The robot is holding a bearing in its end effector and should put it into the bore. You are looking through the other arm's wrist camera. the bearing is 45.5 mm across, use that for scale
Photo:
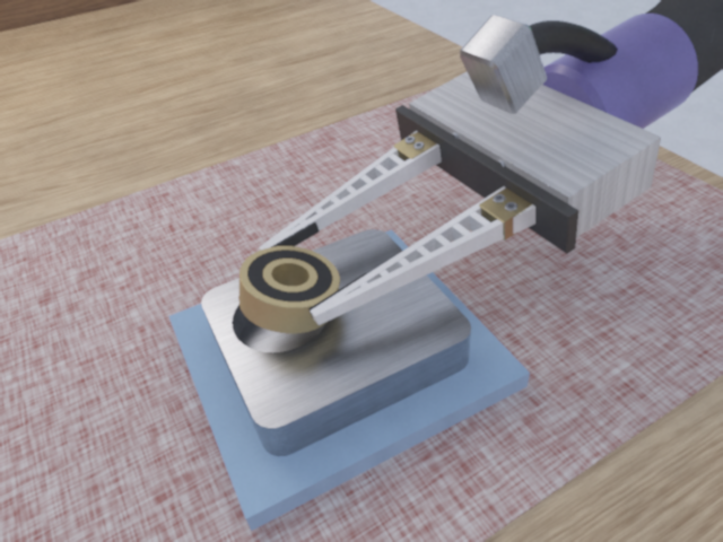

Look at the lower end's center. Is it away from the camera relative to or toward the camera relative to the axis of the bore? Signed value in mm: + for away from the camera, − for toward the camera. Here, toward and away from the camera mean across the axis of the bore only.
1.0
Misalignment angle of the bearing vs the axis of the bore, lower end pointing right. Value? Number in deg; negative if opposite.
-14
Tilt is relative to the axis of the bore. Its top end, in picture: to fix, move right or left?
left
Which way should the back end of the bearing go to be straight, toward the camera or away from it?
Toward the camera, by 2°.
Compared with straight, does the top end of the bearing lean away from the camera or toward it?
away
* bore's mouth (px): (280, 314)
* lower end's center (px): (287, 300)
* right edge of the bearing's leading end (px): (334, 297)
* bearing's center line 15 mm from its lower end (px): (290, 275)
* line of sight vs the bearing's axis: 50°
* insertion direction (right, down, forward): [0.08, 0.74, 0.67]
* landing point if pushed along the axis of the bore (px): (290, 311)
